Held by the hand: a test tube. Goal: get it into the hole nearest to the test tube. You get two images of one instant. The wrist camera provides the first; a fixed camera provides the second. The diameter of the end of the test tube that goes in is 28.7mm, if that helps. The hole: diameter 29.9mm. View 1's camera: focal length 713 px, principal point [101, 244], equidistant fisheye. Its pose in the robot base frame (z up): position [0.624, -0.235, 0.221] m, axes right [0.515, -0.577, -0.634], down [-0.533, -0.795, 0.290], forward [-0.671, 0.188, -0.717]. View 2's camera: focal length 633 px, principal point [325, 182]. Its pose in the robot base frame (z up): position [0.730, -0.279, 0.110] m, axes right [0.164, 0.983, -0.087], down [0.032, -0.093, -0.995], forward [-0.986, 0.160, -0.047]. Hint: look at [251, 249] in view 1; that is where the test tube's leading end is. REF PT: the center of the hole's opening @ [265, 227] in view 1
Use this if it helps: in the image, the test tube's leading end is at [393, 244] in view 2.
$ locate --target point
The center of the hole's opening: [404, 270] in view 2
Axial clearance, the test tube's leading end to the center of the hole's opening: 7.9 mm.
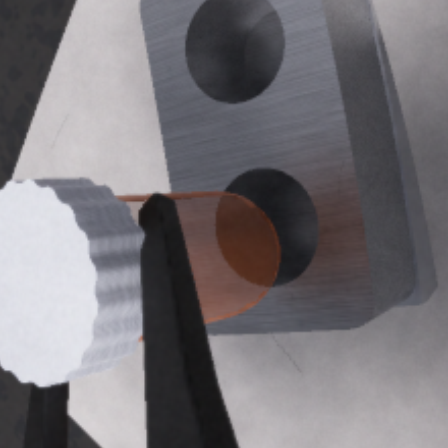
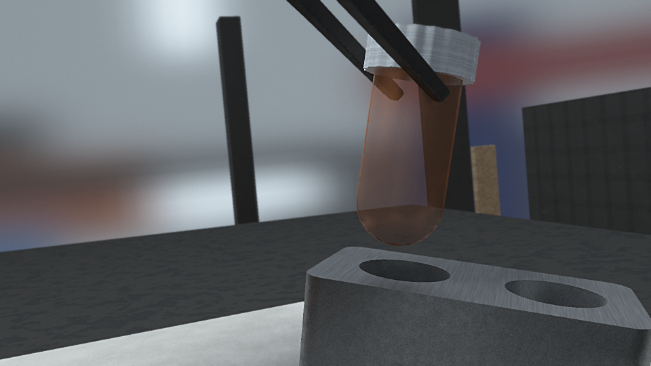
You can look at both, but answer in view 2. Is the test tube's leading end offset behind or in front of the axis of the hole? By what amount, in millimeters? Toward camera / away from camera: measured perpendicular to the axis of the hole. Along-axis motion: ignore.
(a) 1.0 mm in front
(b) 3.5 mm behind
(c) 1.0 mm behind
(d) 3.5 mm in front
c
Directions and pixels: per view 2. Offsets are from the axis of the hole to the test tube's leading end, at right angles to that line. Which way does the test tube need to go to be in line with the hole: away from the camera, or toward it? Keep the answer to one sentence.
It needs to go toward the camera.
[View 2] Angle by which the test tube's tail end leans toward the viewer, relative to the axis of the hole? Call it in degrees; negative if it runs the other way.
-2
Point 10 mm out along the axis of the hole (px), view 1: [244, 231]
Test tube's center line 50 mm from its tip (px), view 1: [102, 272]
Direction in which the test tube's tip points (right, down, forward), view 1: [0.71, -0.08, 0.70]
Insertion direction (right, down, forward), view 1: [0.67, -0.12, 0.73]
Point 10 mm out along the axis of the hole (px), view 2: [407, 240]
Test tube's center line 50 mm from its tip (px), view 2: [415, 93]
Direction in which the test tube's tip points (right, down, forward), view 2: [-0.14, 0.99, 0.07]
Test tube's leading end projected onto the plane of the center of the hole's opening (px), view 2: [391, 267]
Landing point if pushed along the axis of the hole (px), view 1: [266, 245]
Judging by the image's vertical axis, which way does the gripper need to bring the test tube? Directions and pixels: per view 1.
Up
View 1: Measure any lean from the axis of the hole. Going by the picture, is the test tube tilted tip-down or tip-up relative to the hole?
tip-down
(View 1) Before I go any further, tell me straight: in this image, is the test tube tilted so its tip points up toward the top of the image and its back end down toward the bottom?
No
